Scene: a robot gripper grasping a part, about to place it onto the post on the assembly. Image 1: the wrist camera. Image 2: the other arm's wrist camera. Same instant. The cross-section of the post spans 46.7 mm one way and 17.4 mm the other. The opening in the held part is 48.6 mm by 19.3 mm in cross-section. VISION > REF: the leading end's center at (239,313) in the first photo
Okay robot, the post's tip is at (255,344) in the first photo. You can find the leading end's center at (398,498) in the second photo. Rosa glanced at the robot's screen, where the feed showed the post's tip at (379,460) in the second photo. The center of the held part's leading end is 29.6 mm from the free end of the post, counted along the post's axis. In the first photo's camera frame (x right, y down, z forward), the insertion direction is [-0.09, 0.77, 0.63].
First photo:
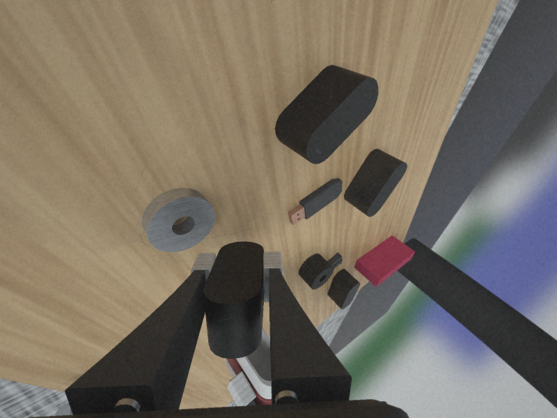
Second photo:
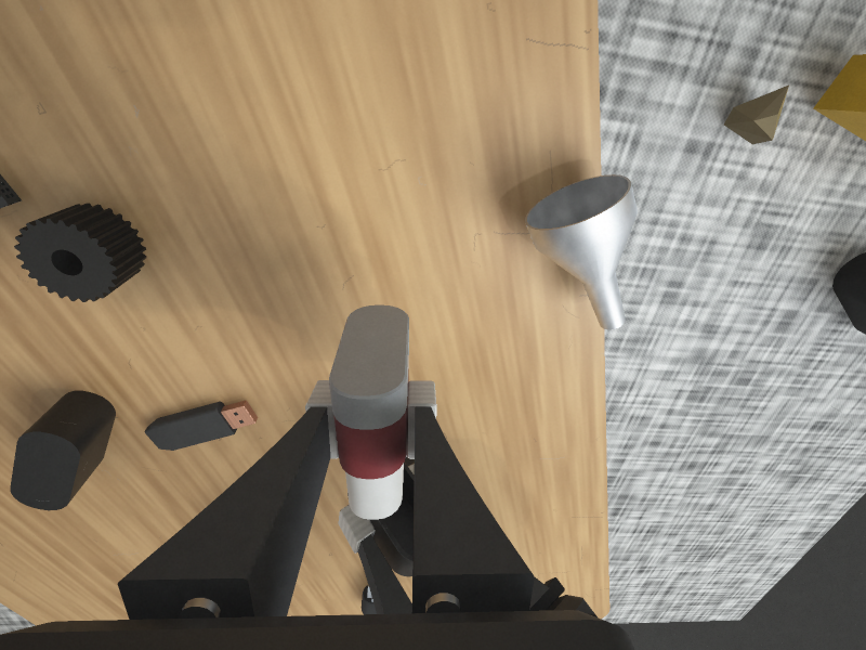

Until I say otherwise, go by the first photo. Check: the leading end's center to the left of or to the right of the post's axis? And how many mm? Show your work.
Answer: Leading end at (239,313), post at (255,344)
Gap along the axis ≈ 29.6 mm
Pushed straight on, it lands at (240,341)
Its miss has a component of 15.7 px to the left
Scale that way ≈ 1.8 px/mm
Offset = 15.7 / 1.8 = 8.7 mm
Final answer: left, 8.7 mm
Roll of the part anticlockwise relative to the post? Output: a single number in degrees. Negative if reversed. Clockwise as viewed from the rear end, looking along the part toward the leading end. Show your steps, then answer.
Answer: Across its leading end, its midline runs from (216,314) to (263,313)
Matched to the post, that would run from (218,324) to (258,304)
So it's rolled about 39° clockwise
Final answer: -39
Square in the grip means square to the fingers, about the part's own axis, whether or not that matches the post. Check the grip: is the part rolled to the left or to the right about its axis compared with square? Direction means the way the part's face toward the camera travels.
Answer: left
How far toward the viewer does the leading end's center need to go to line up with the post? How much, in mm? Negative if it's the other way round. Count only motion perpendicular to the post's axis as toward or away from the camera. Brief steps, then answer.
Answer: The first photo: leading end at (239,313), post at (255,344)
The second photo: leading end at (398,498), post at (379,460)
Let g be the gap along the axis, d the offset away from the first photo's camera, and s the offset to the right in the first photo
s ≈ -8.7 mm
In the first photo it looks 13.0 mm out along the axis: 0.41 g + 0.91 d + 0.06 s = 13.0
In the second photo it looks 15.5 mm out along the axis: 0.67 g - 0.65 d + 0.36 s = 15.5
Solving: g = 29.4 mm, d = 1.6 mm
Final answer: +1.6
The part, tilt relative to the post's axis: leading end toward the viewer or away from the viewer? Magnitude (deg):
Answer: toward, 20 deg
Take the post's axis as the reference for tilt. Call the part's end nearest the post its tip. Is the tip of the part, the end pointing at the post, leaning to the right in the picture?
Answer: Yes
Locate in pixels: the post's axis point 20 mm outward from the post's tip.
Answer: (257,326)
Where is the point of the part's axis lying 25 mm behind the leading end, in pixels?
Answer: (237,269)
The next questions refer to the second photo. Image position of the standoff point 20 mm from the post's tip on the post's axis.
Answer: (381,496)
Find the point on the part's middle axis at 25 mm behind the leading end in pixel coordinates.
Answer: (390,517)
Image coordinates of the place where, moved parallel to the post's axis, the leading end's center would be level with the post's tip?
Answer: (397,447)
